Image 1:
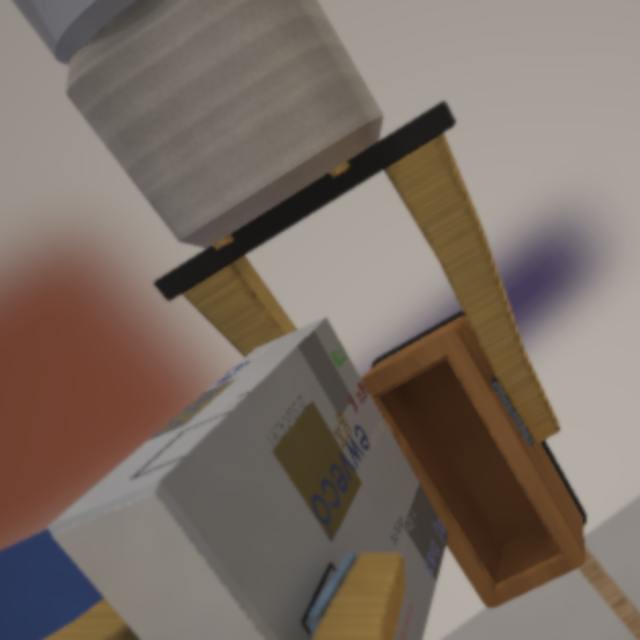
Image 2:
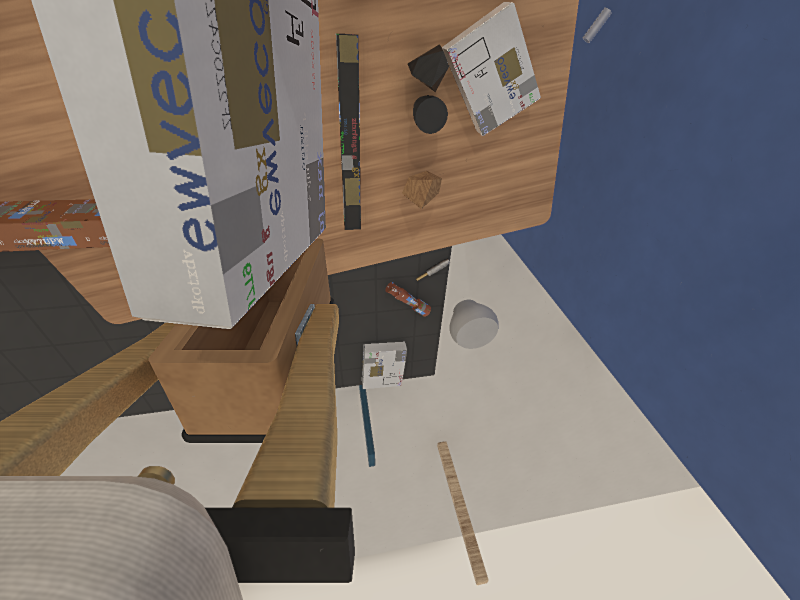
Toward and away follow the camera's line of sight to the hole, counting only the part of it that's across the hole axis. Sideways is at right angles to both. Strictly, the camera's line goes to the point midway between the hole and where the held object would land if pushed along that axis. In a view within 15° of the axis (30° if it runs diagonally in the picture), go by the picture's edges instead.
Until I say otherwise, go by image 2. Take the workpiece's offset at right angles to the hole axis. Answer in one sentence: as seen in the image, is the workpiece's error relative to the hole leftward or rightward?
Its error is rightward.
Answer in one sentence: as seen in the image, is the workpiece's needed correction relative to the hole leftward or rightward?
Its needed correction is leftward.
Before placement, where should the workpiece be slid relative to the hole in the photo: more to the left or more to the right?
It should be slid more to the left.
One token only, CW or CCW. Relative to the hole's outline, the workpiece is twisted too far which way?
CW
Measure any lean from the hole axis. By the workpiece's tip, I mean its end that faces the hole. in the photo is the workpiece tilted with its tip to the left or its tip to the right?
left
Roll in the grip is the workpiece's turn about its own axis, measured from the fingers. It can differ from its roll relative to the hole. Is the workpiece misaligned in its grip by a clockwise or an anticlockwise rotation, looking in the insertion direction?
Anticlockwise
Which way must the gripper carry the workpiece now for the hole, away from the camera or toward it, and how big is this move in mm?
Away from the camera, 31.5 mm.
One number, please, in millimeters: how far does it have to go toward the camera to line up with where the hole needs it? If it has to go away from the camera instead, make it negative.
-31.5 mm
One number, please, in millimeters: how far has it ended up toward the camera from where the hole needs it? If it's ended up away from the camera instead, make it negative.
+31.5 mm
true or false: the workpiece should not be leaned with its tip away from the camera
false
